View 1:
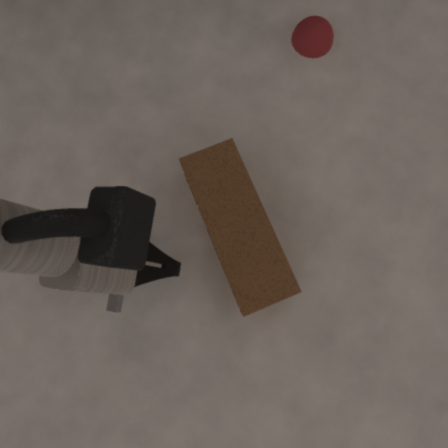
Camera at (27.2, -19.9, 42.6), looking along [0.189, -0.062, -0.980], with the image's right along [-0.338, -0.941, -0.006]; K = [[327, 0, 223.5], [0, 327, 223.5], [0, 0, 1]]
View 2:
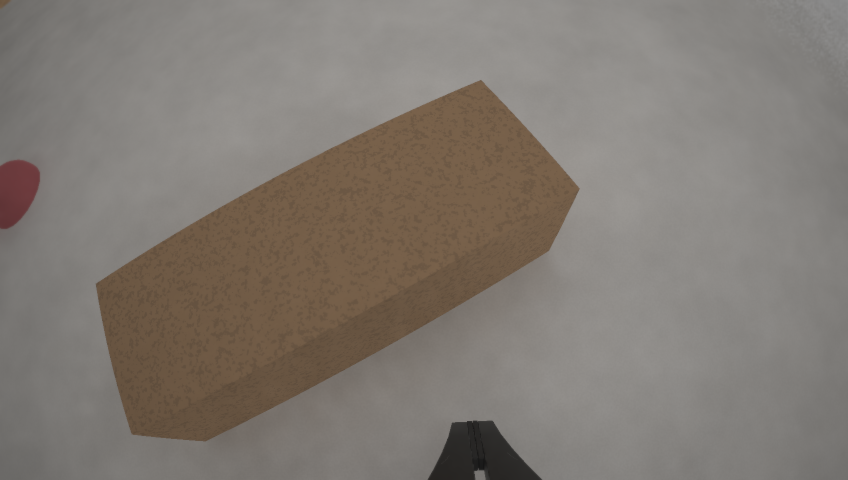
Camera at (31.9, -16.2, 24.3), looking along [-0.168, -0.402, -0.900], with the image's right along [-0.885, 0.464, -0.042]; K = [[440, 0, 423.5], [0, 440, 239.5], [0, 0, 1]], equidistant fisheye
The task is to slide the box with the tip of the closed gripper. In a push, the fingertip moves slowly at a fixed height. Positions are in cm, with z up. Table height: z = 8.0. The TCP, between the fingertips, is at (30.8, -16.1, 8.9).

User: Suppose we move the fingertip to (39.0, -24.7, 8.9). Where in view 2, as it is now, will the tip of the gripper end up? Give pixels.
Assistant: (188, 315)

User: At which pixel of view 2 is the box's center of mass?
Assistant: (330, 268)

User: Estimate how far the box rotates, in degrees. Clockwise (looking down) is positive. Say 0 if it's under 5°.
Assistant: 27

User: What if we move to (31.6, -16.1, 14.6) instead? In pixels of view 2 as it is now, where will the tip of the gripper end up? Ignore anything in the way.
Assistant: (457, 437)
